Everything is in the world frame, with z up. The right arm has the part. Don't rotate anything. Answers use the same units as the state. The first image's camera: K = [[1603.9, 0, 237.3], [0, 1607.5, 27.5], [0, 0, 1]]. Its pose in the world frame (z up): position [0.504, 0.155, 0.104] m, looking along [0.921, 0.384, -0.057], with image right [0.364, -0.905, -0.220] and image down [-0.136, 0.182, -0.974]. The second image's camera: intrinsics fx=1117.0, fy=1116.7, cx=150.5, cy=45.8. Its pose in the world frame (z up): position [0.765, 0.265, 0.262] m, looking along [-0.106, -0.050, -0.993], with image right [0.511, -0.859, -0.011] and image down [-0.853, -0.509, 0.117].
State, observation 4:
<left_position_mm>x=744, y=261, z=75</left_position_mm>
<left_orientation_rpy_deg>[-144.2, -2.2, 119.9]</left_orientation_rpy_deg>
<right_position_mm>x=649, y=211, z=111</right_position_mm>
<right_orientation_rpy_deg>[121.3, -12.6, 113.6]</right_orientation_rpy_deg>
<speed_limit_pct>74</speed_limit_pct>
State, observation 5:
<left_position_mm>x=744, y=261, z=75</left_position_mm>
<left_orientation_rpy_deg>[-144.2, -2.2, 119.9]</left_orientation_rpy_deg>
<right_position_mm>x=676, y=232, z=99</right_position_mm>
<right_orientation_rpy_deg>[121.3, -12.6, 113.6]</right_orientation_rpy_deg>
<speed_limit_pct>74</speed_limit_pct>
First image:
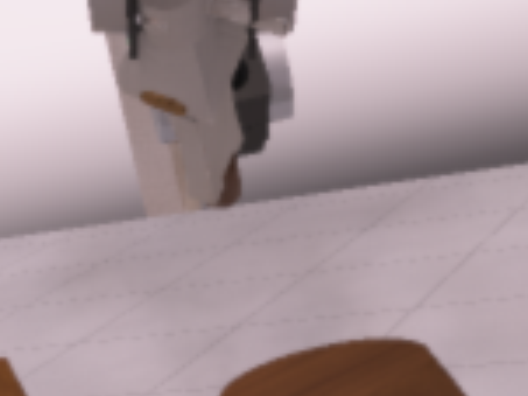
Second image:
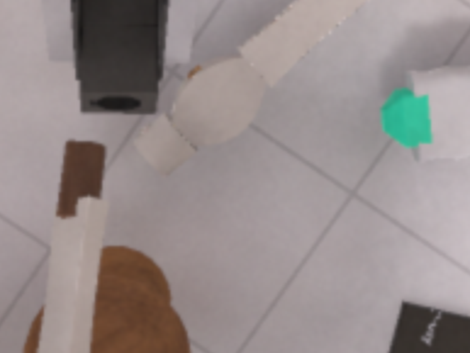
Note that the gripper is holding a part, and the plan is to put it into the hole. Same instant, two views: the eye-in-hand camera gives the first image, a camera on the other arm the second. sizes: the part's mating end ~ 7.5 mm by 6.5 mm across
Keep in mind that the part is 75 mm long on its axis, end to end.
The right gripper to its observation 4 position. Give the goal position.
x=649, y=211, z=111
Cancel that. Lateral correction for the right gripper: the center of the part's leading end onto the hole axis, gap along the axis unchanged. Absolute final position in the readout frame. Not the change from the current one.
x=687, y=232, z=116
